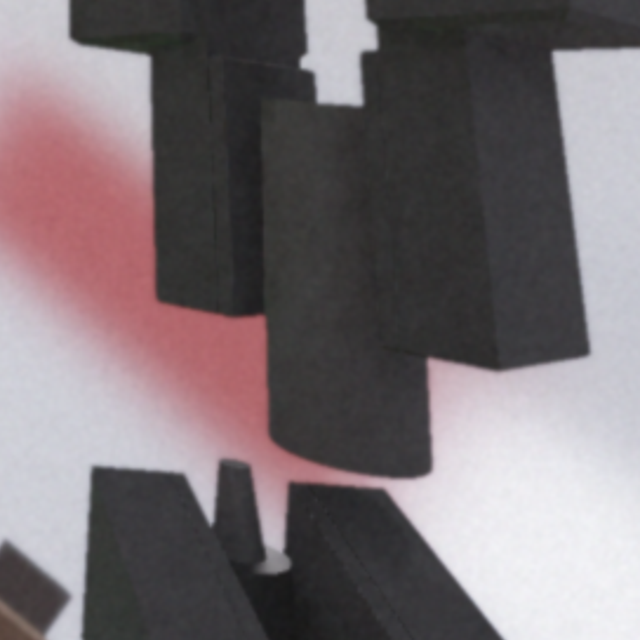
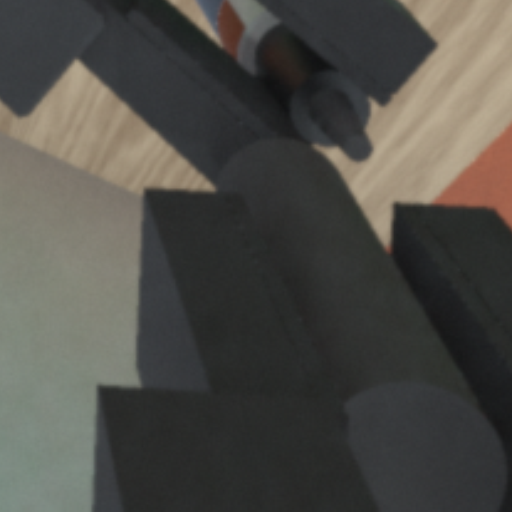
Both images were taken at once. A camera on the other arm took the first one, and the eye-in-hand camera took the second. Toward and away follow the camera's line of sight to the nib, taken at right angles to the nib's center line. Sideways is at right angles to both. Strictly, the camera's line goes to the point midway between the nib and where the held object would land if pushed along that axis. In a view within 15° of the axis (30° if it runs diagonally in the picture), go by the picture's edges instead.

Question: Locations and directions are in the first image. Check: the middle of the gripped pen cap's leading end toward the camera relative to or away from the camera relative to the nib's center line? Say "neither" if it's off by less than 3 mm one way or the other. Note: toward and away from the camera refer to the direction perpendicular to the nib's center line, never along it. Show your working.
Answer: The first image: leading end at [347, 452], nib at [234, 463]
The second image: leading end at [280, 199], nib at [358, 148]
Let g be the gap along the axis, d the offset away from the first image's camera, and s the offset to the right in the first image
s ≈ 12.3 mm
In the first image it looks 3.0 mm out along the axis: 0.97 g + 0.24 d - 0.01 s = 3.0
In the second image it looks 0.1 mm out along the axis: 0.59 g + 0.81 d - 0.08 s = 0.1
Solving: g = 3.5 mm, d = -1.2 mm
So: neither
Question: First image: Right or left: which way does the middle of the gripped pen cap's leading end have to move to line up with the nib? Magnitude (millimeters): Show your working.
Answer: Leading end at [347, 452], nib at [234, 463]
Gap along the axis ≈ 3.5 mm
Pushed straight on, it lands at [350, 486]
Its miss has a component of 117.3 px right
Scale that way ≈ 9.51 px/mm
Offset = 117.3 / 9.51 = 12.3 mm
So: left, 12.3 mm
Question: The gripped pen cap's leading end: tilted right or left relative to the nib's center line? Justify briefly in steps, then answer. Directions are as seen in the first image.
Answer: Leading end at [347, 452]
30 mm back along its center line: [338, 184]
If it were straight, that would be at [329, 183]
The difference has a component of 8.5 px right
At about 9.15 px/mm, that's 8.5 / 9.15 = 0.9 mm
Its rear end leans asin(0.9 / 30) = 2° that way, so its leading end points left
So: left
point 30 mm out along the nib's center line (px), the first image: [223, 204]
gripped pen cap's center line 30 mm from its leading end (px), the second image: [369, 386]
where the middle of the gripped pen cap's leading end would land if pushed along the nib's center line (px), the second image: [271, 183]
